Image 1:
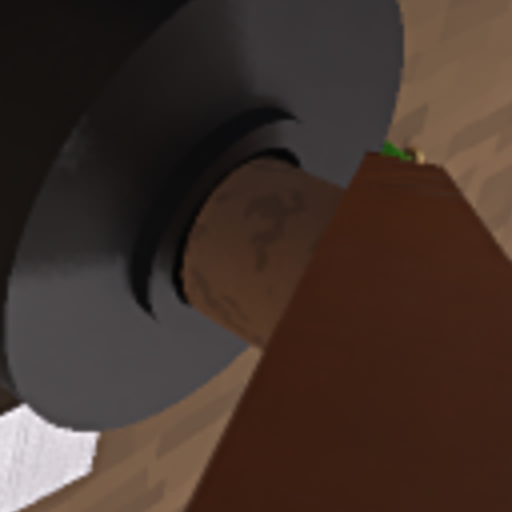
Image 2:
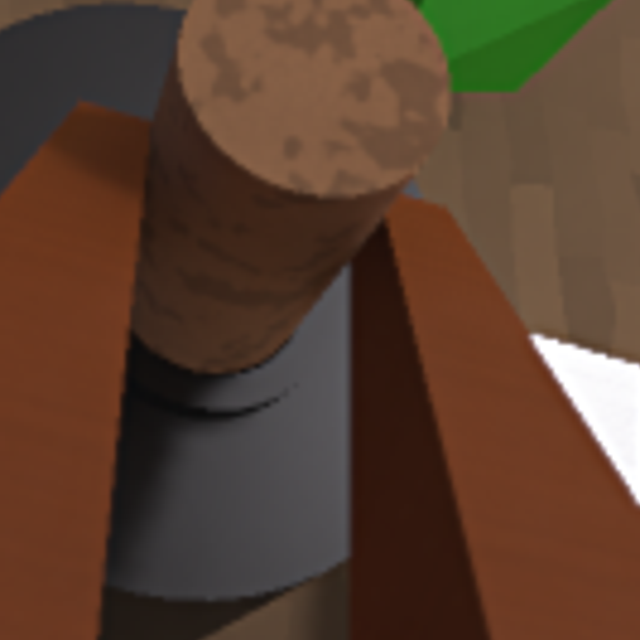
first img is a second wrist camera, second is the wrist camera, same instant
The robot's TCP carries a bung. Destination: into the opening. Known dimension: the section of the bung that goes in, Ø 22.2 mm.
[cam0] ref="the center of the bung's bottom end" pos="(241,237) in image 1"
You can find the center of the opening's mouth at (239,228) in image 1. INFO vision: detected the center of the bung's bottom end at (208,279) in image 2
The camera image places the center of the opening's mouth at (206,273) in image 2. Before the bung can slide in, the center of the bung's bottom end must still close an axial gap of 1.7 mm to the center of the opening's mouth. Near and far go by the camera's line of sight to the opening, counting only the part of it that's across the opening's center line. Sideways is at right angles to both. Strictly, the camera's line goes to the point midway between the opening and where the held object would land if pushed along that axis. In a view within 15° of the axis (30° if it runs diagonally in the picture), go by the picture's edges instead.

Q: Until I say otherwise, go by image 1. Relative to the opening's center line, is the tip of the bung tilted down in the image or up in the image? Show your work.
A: Tip at (241,237)
10 mm back along its center line: (306,271)
If it were straight, that would be at (303,282)
The difference has a component of 10.8 px up in the image
At about 8.65 px/mm, that's 10.8 / 8.65 = 1.2 mm
Its tail end leans asin(1.2 / 10) = 7° that way, so its tip points down in the image
Answer: down

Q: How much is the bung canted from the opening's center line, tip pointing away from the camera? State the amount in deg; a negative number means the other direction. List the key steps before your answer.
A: If it were straight, the bung would be seen about 62° from end-on
It's seen about 57° from end-on
Its tail end leans 62 - 57 = 5° toward the camera, so its tip points away from the camera
Answer: 5

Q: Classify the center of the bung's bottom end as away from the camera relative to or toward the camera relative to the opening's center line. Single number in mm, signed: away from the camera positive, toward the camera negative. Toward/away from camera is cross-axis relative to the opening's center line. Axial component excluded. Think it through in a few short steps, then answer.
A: Image 1: tip at (241,237), opening at (239,228)
Image 2: tip at (208,279), opening at (206,273)
Let g be the gap along the axis, d the offset away from image 1's camera, and s the offset downward in image 1
s ≈ 0.7 mm
In image 1 it looks 0.9 mm out along the axis: 0.88 g + 0.47 d = 0.9
In image 2 it looks -0.3 mm out along the axis: 0.52 g + 0.85 d - 0.08 s = -0.3
Solving: g = 1.7 mm, d = -1.4 mm
Answer: -1.4
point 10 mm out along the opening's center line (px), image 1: (300,272)
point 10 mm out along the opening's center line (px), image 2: (242,235)
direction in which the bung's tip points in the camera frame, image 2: [-0.29, 0.42, 0.86]
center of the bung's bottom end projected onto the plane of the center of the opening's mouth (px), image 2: (202,286)
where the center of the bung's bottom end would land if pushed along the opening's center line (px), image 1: (231,230)
